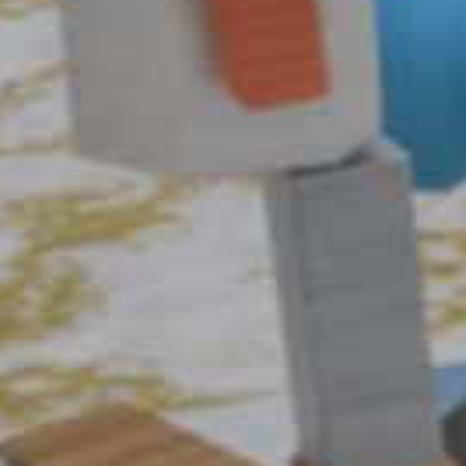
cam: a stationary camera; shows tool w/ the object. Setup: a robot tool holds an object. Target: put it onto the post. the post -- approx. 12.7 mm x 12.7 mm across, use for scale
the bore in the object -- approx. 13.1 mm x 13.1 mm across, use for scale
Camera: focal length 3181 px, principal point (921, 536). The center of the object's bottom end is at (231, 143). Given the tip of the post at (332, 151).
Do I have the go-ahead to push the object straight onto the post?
No. Swing the object's upper end 3° to the left and 3° nearer to the camera, pivoting on its lower end. Roll it 4° anticlockwise, as seen from its upper end. Shift the object 10.0 mm to the right. Then push it straight on.
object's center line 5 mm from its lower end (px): (227, 95)
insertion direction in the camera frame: [0.05, 0.91, 0.41]
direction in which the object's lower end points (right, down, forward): [0.00, 0.94, 0.35]
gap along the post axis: 2.2 mm
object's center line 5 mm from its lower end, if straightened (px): (224, 95)
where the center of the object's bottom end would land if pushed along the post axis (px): (233, 163)
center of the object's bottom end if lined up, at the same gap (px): (329, 131)
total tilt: 5°
